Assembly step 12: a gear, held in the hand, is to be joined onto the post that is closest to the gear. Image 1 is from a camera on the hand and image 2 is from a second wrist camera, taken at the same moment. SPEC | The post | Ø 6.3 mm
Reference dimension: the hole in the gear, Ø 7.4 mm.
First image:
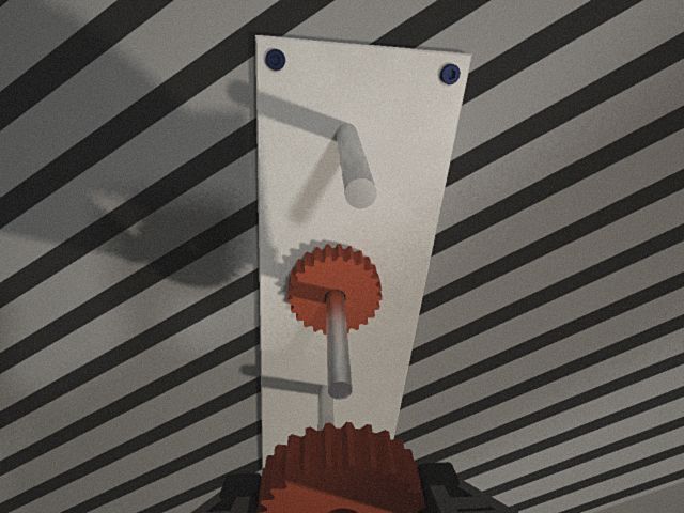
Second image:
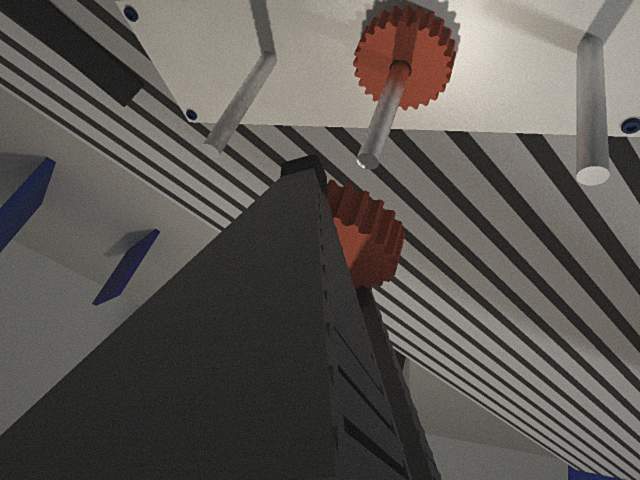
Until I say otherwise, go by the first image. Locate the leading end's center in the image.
(339, 474)
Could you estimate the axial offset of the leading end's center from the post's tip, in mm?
23 mm
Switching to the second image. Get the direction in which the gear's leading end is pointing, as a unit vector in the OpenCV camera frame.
[0.32, -0.81, 0.49]
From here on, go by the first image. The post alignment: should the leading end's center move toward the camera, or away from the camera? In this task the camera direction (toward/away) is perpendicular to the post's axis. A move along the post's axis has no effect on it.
Toward
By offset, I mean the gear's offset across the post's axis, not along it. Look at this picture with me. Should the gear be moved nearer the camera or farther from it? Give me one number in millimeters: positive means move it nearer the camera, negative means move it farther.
+1 mm
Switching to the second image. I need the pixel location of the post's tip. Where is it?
(367, 161)
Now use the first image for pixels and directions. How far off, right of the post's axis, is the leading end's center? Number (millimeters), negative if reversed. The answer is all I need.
-1
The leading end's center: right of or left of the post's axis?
Left
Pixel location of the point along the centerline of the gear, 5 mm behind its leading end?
(340, 498)
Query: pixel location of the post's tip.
(340, 390)
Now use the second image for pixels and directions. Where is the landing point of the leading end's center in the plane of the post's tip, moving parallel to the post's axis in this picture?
(363, 158)
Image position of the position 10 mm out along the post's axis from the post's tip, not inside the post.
(357, 188)
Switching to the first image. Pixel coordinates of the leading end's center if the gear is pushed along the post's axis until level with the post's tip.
(336, 393)
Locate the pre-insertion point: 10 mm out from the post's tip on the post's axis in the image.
(341, 422)
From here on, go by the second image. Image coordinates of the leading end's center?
(339, 223)
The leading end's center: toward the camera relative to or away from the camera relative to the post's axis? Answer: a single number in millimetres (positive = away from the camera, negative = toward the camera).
0
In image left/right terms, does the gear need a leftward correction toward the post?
No
